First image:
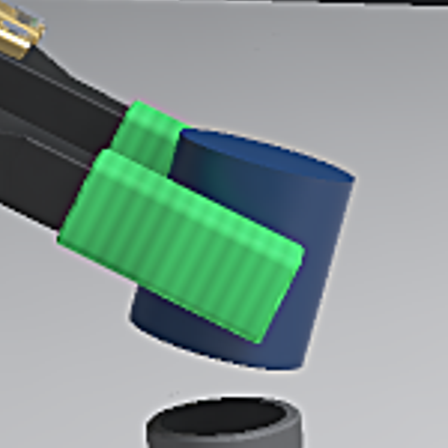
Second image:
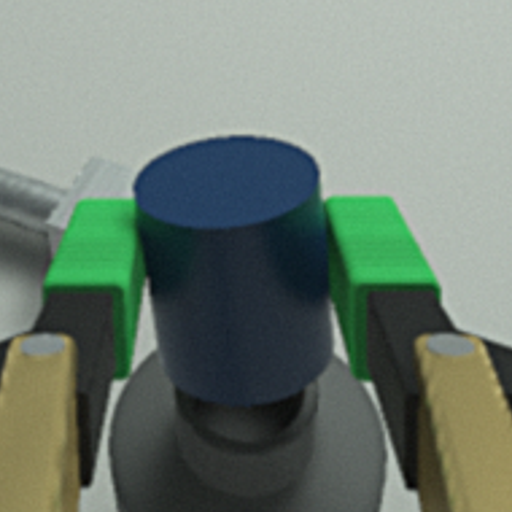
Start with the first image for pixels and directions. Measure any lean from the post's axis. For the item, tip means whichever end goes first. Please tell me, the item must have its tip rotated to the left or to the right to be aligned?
To the right.
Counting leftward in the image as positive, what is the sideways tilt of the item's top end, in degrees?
-20°
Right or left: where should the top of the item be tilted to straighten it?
left
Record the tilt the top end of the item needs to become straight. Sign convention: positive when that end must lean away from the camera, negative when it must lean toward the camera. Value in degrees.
-3°
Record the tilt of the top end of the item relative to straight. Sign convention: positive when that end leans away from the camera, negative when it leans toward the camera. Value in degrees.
3°
